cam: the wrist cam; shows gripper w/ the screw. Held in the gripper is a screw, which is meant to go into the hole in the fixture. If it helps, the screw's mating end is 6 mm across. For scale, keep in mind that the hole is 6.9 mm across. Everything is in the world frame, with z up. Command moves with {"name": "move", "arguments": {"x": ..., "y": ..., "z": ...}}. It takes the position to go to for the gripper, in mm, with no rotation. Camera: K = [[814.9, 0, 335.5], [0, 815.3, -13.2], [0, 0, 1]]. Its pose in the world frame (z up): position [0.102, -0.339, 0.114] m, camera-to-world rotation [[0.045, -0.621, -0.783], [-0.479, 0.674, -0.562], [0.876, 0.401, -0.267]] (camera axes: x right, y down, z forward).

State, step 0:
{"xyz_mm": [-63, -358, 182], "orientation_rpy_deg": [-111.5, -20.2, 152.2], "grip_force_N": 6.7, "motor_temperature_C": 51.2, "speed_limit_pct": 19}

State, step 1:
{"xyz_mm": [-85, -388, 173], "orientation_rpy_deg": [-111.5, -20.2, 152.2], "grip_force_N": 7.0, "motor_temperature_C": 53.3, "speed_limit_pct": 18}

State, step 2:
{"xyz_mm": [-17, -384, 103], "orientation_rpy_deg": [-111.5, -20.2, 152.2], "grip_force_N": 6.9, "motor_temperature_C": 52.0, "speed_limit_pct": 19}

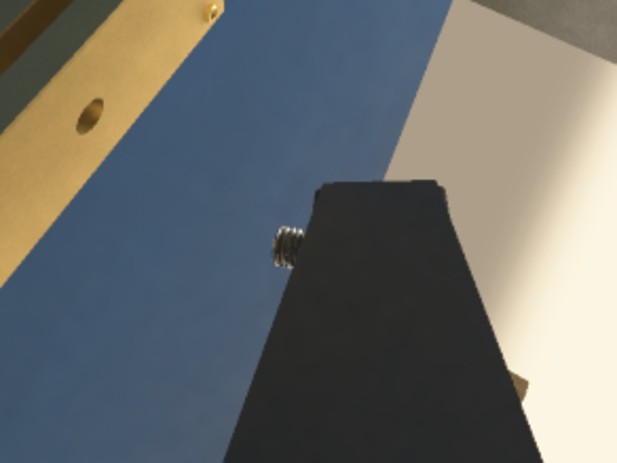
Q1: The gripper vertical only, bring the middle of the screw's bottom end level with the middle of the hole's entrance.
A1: {"name": "move", "arguments": {"x": -17, "y": -384, "z": 64}}
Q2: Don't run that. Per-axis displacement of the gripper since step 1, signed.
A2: [68, 4, -70]
